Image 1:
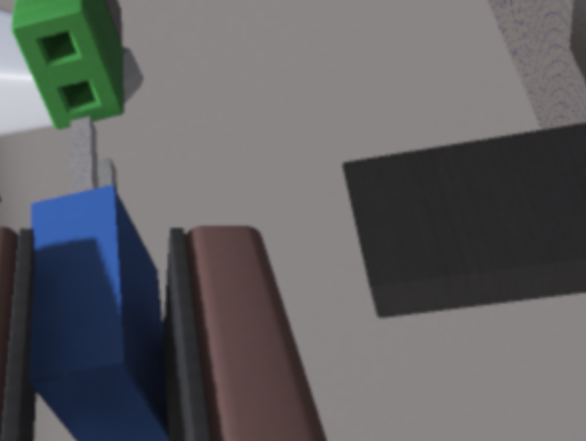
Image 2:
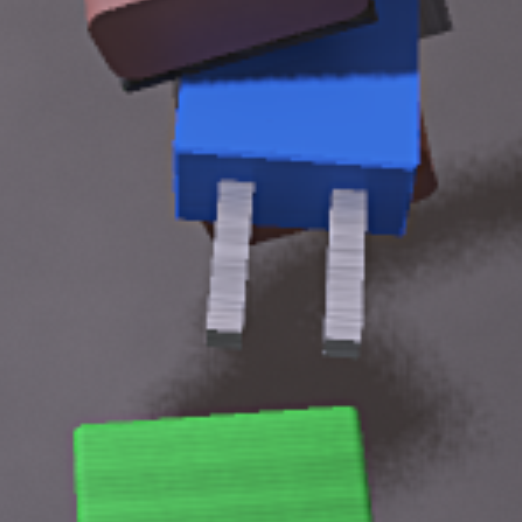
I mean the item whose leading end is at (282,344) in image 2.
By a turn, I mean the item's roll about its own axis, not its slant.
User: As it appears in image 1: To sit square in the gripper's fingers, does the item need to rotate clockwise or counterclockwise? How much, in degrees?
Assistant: 19° clockwise
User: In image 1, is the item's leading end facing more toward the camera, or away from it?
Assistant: away
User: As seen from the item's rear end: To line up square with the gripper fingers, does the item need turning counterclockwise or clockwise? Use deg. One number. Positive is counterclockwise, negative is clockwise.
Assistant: -19
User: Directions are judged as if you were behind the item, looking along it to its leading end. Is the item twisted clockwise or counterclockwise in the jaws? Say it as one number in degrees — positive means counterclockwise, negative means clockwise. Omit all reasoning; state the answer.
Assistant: 19
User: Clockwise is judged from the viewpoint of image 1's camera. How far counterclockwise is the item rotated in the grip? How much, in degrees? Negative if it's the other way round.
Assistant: 19
